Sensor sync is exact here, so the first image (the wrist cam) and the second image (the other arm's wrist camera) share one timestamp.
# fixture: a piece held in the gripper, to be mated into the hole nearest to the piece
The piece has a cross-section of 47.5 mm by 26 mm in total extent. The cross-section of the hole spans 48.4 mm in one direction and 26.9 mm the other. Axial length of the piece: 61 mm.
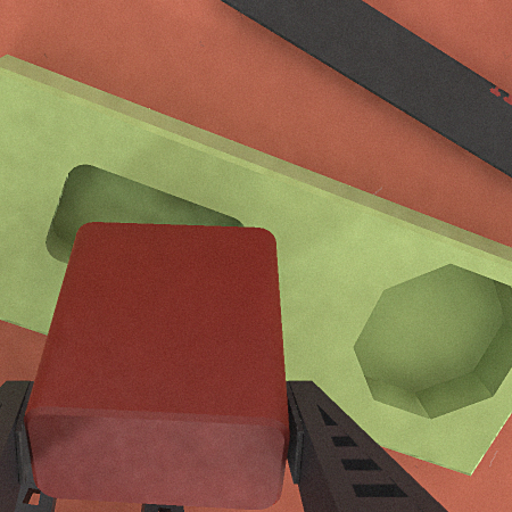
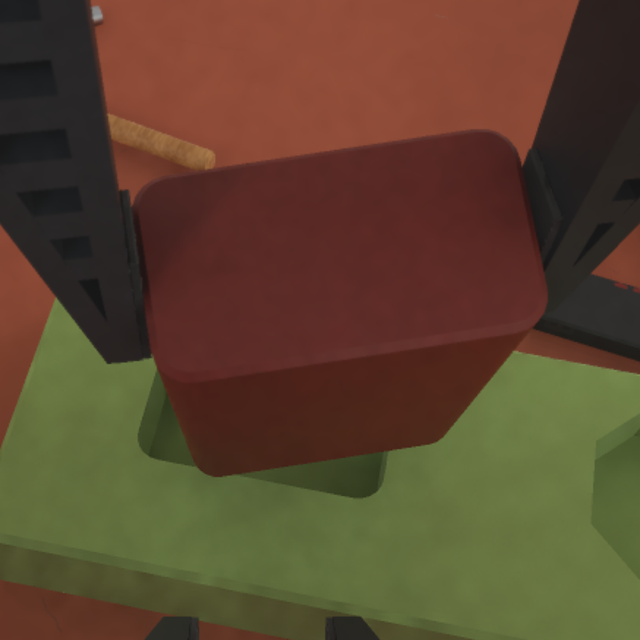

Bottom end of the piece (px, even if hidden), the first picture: (175, 267)
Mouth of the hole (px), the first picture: (145, 239)
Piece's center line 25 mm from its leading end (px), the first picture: (168, 334)
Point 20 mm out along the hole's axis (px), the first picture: (144, 267)
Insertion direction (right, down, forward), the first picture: [0.00, -0.40, 0.92]
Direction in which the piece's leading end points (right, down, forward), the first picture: [0.08, -0.63, 0.77]
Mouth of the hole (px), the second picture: (268, 418)
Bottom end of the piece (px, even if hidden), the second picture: (313, 392)
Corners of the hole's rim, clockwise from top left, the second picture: (165, 340), (399, 384), (379, 503), (131, 454)
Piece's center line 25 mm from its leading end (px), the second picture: (321, 348)
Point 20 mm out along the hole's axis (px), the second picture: (272, 360)
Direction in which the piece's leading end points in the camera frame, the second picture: [0.01, 0.13, 0.99]
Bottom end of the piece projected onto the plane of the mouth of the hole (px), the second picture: (308, 426)
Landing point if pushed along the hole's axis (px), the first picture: (174, 250)
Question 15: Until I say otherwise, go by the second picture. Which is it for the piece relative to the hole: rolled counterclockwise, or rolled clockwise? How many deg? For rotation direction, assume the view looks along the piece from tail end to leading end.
21 degrees counterclockwise
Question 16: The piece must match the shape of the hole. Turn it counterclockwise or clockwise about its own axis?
Clockwise
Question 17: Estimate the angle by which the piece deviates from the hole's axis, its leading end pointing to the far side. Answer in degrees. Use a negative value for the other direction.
16
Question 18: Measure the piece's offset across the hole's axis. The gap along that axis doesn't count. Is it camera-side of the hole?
Yes.
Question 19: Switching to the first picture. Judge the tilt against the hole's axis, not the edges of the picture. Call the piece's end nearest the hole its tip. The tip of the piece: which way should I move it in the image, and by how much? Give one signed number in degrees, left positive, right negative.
4°
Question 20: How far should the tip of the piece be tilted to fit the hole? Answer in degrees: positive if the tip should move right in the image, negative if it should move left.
-4°
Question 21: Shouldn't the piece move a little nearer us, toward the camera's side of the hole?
Yes
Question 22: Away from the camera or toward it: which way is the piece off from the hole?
away
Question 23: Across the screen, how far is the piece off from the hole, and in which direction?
7 mm to the right
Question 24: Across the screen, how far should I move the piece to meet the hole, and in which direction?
7 mm to the left
